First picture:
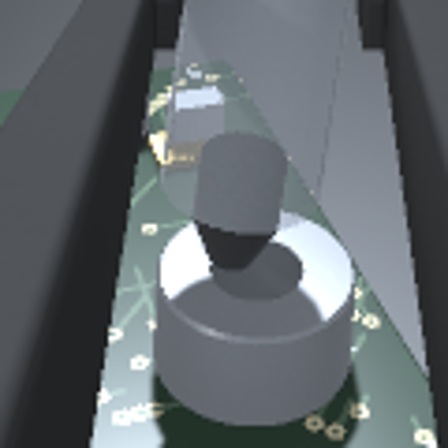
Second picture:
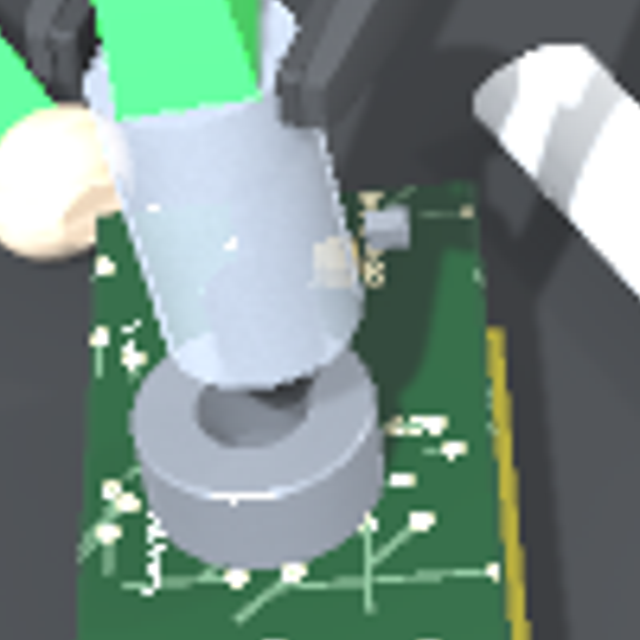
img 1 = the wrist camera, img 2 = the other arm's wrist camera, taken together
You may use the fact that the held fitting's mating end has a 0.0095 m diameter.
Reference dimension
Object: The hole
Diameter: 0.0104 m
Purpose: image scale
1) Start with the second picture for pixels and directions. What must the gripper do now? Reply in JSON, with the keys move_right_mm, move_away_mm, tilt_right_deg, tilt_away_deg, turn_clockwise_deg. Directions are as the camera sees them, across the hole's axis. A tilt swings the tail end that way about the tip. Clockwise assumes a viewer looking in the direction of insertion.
{"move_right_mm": -3.1, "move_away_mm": 0.5, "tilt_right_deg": 5, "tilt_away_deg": -2, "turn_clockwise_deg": 0}
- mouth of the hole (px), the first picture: (256, 268)
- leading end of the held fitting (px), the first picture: (230, 255)
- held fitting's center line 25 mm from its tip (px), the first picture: (261, 41)
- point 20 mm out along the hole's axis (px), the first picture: (265, 99)
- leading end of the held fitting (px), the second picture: (284, 387)
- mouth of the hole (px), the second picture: (252, 405)
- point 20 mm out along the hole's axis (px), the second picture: (221, 240)
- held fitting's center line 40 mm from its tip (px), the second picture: (180, 21)
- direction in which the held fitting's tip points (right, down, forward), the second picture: [0.16, 0.61, 0.77]
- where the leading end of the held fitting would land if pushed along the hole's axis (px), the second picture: (286, 404)
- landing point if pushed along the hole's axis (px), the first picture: (229, 272)
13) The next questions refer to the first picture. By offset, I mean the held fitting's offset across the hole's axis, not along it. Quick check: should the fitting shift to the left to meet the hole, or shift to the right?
It should shift to the right.
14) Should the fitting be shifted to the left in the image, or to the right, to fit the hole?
It should be shifted to the right.
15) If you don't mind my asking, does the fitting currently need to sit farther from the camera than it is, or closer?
farther
